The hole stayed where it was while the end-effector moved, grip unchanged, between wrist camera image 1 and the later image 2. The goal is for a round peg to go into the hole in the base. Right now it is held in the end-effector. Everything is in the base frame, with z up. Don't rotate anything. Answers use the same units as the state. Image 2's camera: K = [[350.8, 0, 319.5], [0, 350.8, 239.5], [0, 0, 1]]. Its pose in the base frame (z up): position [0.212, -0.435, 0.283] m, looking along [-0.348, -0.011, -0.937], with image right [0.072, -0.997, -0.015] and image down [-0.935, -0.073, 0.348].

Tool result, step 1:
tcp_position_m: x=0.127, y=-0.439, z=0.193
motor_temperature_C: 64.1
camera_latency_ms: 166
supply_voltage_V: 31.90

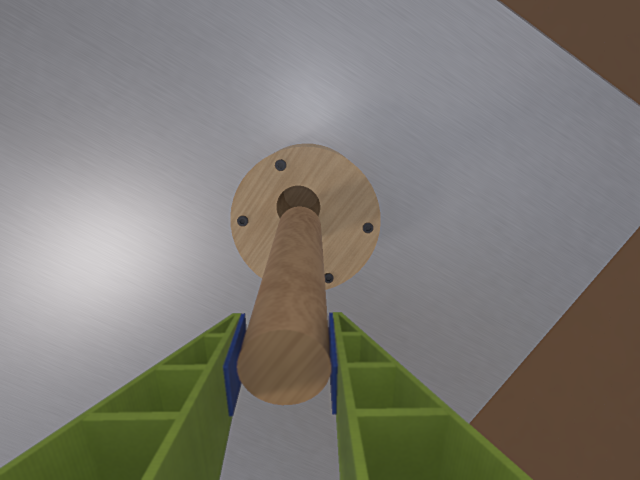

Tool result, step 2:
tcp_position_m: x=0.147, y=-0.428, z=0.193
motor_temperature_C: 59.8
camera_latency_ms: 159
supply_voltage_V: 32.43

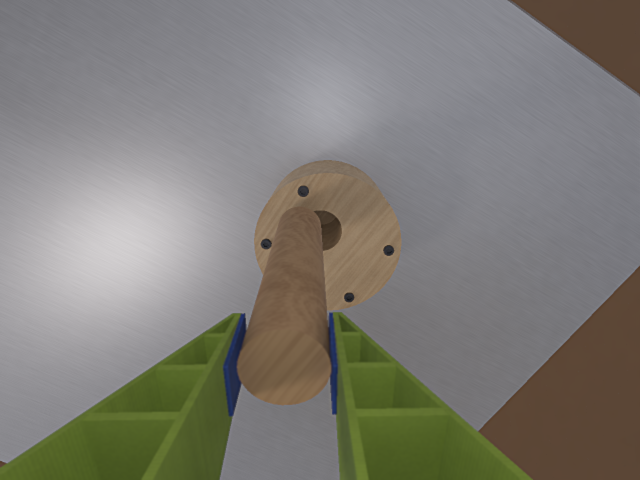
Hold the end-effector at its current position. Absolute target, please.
x=0.147, y=-0.428, z=0.193
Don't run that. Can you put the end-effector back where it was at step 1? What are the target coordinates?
x=0.127, y=-0.439, z=0.193
